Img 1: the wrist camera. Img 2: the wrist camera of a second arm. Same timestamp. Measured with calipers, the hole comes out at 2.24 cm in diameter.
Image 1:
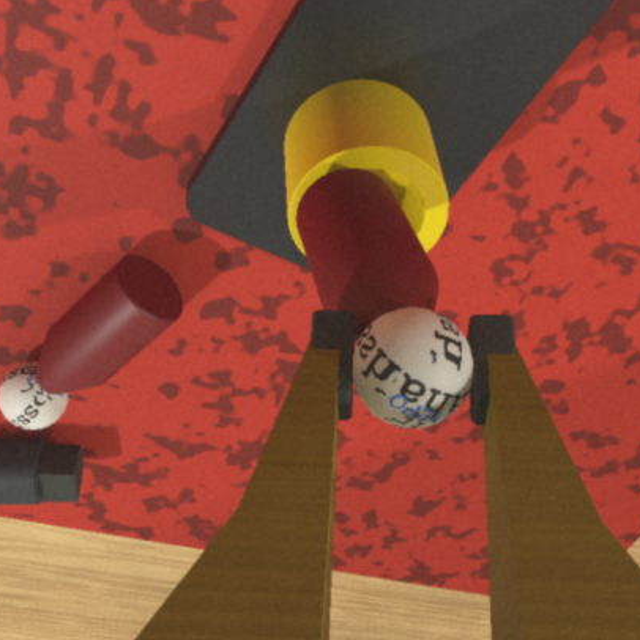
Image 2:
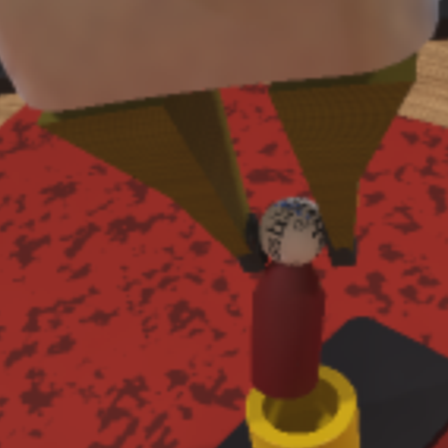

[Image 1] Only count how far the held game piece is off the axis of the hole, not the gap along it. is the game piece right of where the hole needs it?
no
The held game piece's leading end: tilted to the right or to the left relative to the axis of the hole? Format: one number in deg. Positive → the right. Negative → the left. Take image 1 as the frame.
-8
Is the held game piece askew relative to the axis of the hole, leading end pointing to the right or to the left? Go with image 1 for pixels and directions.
left
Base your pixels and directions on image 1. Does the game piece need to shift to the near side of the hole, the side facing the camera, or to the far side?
far
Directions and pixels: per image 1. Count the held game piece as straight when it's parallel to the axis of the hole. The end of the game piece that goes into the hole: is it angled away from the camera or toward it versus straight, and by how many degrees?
Away from the camera, 8°
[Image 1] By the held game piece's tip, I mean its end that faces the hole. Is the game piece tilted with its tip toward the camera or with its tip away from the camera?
It's tilted 8° with its tip away from the camera.
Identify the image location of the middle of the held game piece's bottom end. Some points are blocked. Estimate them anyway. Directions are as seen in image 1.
(346, 213)
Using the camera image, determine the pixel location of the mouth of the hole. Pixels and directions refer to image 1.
(368, 216)
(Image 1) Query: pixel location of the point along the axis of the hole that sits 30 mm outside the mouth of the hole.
(385, 318)
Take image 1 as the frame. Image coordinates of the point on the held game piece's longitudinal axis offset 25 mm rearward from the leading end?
(375, 280)
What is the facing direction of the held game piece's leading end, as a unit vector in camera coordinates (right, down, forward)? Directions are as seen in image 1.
[-0.18, -0.51, 0.84]
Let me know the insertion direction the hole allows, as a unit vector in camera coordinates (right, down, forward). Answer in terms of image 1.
[-0.06, -0.65, 0.76]
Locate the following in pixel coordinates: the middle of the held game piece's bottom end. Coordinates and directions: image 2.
(284, 378)
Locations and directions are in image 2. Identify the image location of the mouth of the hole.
(300, 403)
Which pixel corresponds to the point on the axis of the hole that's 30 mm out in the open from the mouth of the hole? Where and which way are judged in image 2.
(291, 331)
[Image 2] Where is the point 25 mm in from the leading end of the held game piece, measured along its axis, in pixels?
(288, 308)
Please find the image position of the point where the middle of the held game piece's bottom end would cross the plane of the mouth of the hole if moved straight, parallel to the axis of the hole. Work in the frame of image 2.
(286, 390)
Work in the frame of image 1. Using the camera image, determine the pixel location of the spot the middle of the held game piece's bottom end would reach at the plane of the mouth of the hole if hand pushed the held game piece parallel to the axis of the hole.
(344, 197)
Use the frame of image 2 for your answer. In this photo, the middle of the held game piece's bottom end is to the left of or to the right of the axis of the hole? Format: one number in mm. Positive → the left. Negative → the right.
3.6
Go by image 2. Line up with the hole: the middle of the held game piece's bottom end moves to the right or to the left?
right
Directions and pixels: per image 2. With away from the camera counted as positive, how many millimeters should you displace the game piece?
-5.8 mm
